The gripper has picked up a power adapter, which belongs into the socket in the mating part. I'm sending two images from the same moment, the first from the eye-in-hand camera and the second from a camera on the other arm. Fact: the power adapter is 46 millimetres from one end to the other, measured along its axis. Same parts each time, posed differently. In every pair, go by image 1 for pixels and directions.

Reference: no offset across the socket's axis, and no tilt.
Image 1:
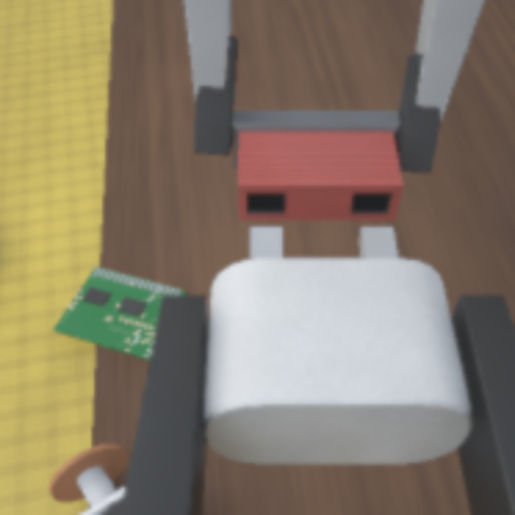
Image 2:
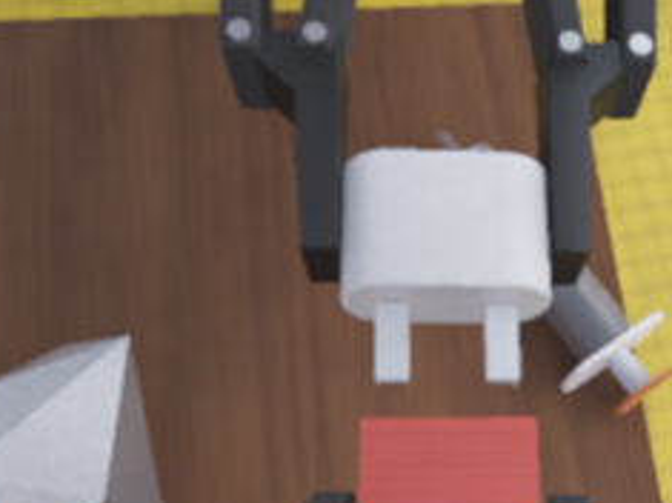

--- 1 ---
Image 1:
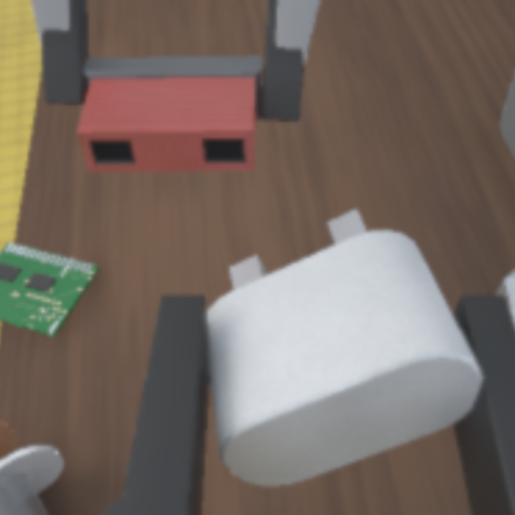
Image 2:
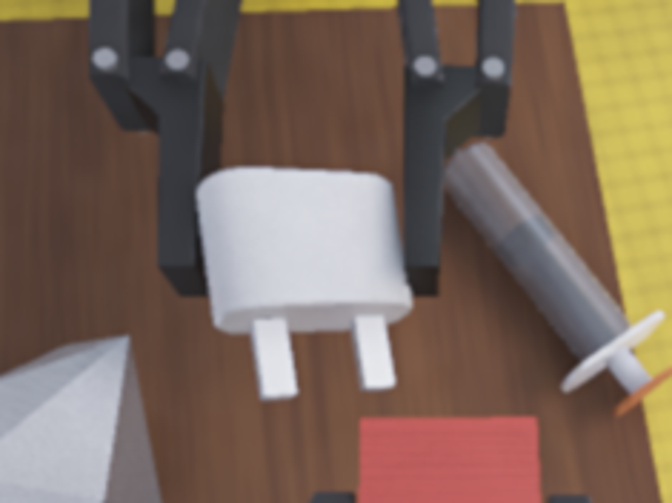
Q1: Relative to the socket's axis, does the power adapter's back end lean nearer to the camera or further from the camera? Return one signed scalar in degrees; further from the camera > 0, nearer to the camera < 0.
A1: -7.4
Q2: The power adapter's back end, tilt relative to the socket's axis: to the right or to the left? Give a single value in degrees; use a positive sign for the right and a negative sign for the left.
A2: 8.5
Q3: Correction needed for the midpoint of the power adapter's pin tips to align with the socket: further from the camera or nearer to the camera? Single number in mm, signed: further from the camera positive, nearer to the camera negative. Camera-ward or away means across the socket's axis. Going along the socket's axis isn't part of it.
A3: -13
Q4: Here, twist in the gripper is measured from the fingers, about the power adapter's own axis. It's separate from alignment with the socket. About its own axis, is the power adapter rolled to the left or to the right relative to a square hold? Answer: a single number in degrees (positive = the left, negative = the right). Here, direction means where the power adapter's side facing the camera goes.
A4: 24.4
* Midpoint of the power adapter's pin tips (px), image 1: x=294, y=244
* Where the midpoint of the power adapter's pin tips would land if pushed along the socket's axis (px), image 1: x=293, y=207

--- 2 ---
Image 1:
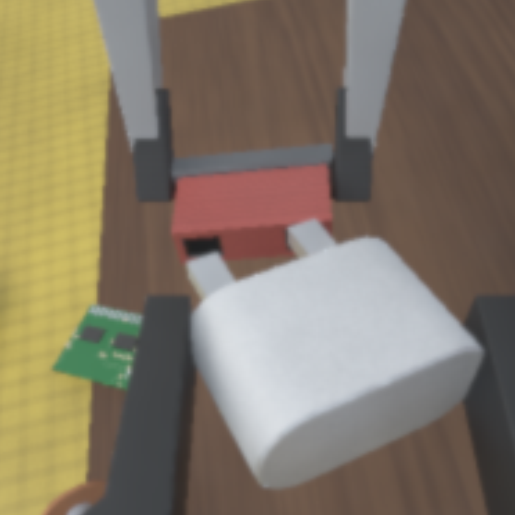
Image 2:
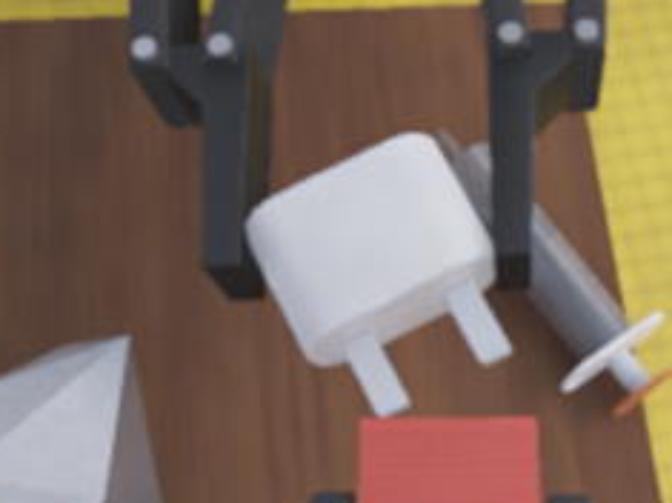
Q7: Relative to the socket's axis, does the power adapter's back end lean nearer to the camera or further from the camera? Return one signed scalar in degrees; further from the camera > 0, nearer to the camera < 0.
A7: -3.4
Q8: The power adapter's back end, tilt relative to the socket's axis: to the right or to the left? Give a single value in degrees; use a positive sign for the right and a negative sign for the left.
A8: 26.3
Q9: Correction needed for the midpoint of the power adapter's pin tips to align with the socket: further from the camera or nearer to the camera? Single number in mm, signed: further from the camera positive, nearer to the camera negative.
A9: 5
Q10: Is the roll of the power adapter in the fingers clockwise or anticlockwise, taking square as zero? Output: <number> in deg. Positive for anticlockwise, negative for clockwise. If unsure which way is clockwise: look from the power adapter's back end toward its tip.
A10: 0.6
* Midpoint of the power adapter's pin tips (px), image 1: x=252, y=245
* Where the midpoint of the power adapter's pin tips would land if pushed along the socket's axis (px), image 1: x=252, y=224

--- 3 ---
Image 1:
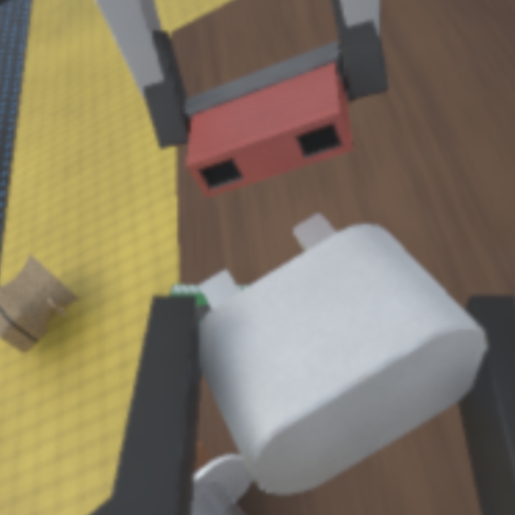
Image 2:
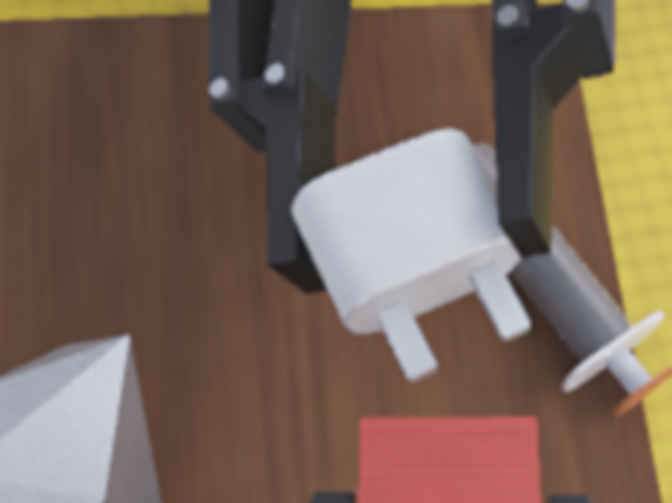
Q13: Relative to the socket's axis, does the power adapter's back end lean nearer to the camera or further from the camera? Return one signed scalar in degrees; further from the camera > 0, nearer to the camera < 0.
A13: -9.3
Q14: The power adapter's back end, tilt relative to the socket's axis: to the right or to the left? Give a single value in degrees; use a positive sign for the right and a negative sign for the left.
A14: 22.7
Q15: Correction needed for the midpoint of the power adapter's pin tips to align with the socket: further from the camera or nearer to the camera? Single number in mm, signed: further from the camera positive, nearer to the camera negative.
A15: -10
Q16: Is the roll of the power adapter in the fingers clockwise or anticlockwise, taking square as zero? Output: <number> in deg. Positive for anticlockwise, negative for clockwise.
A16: 22.4
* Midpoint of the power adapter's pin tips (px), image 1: x=261, y=254
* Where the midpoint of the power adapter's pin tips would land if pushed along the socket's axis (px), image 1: x=262, y=197
